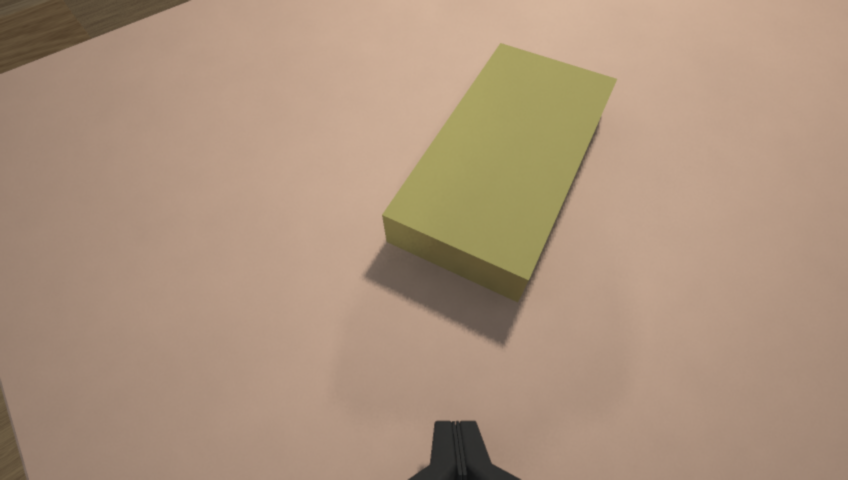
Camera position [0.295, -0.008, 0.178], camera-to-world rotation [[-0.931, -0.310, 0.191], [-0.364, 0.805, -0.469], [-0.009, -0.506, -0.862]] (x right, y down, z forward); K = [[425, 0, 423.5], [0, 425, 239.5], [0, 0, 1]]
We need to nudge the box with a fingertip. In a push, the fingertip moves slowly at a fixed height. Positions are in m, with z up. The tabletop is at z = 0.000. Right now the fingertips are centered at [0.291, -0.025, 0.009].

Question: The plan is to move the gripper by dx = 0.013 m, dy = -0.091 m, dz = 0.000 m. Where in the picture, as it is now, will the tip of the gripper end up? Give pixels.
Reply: [493, 230]

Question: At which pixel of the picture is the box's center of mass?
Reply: [508, 156]

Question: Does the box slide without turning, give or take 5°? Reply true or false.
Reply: true

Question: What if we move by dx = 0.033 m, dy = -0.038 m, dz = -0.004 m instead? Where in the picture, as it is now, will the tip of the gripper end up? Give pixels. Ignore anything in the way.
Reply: [411, 319]

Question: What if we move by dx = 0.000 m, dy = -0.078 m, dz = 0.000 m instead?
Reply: [513, 263]

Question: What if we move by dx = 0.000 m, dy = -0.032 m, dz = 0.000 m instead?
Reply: [482, 359]
